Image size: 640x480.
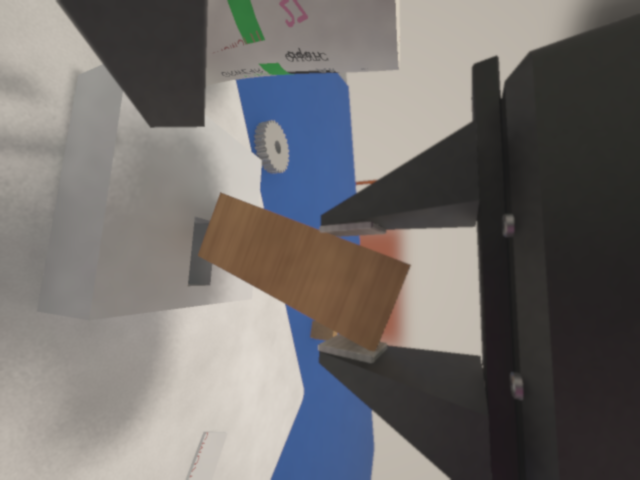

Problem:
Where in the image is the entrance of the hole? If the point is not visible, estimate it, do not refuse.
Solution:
(202, 252)

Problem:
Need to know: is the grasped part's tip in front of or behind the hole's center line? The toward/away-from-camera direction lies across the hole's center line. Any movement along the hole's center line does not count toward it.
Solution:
behind

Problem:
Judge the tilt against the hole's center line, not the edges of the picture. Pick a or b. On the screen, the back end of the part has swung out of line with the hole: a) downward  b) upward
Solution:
a

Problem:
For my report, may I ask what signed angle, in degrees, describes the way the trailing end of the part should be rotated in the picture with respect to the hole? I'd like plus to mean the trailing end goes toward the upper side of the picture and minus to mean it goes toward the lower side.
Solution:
+21°

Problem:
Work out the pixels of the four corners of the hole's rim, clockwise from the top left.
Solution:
(194, 216), (216, 222), (210, 285), (187, 286)

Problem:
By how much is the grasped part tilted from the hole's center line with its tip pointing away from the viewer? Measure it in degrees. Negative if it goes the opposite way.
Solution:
4

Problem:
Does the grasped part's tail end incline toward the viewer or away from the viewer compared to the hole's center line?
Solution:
toward

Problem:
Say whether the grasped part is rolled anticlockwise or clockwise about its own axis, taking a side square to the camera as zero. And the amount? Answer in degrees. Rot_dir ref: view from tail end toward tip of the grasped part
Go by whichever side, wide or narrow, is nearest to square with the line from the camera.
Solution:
9° anticlockwise

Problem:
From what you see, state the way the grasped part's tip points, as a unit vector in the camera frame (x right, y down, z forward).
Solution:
[-0.85, -0.35, 0.38]

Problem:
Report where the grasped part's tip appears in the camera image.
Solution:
(219, 226)

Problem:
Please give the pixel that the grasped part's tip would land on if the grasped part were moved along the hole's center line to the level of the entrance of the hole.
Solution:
(207, 226)

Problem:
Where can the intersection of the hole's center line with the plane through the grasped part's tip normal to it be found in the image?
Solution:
(214, 252)

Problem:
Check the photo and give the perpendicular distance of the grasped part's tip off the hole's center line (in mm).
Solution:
13
